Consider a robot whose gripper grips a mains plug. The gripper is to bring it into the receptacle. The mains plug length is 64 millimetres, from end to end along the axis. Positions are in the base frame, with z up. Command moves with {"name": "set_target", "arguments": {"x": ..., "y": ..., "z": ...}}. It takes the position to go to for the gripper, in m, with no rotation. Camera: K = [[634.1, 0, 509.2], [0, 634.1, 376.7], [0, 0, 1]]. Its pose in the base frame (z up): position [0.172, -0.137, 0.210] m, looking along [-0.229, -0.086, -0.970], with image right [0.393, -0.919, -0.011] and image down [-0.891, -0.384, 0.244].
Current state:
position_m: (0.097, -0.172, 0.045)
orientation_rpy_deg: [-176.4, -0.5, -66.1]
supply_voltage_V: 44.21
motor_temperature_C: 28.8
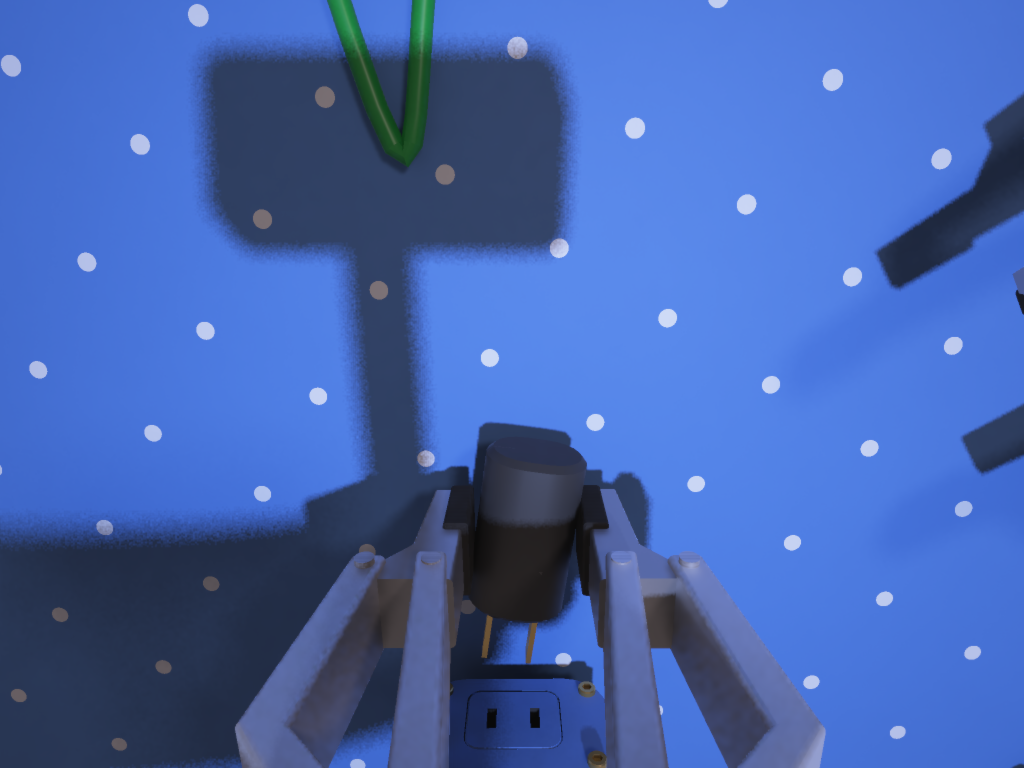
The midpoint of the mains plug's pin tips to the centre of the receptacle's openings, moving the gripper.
{"name": "set_target", "arguments": {"x": 0.080, "y": -0.181, "z": 0.049}}

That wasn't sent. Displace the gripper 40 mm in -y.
{"name": "set_target", "arguments": {"x": 0.097, "y": -0.212, "z": 0.045}}

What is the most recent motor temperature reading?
28.8 C
